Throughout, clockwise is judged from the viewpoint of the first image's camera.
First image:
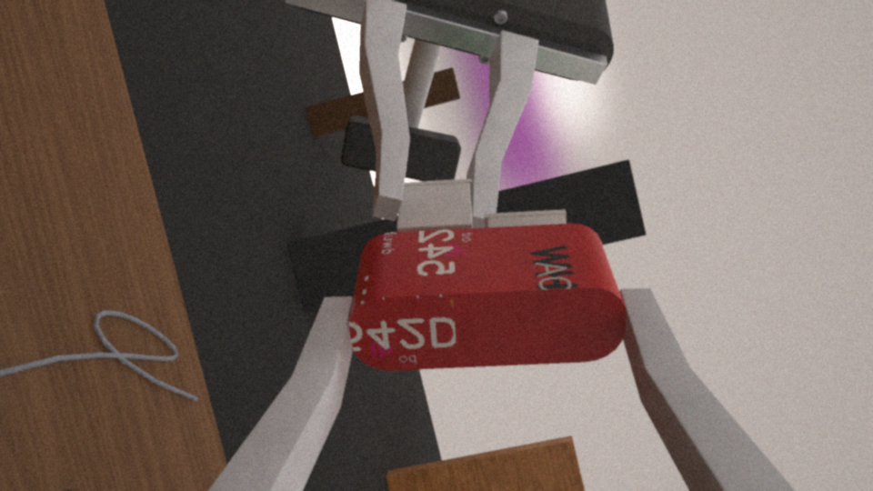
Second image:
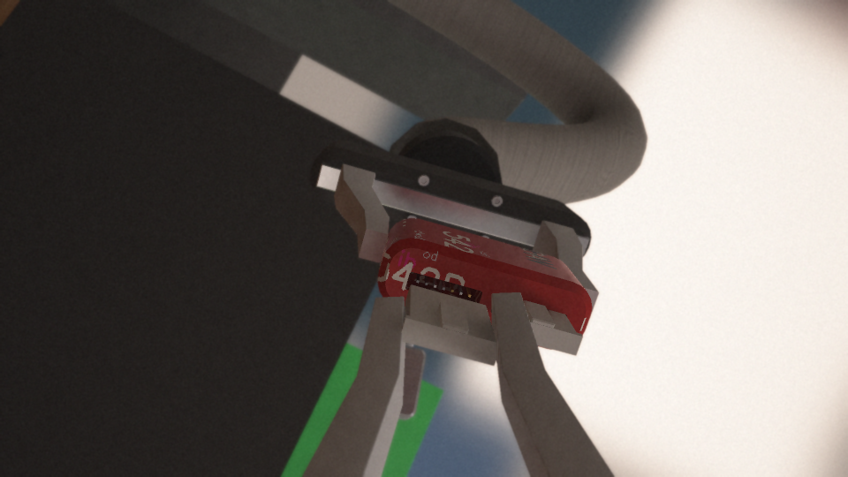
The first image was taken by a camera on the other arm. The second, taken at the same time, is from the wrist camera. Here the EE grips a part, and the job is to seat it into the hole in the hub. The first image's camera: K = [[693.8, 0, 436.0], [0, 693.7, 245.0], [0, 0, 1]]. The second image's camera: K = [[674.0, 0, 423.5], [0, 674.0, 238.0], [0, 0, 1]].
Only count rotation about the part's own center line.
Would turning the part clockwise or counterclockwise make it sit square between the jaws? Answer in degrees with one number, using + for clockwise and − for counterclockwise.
19

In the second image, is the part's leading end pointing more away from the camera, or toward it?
Away
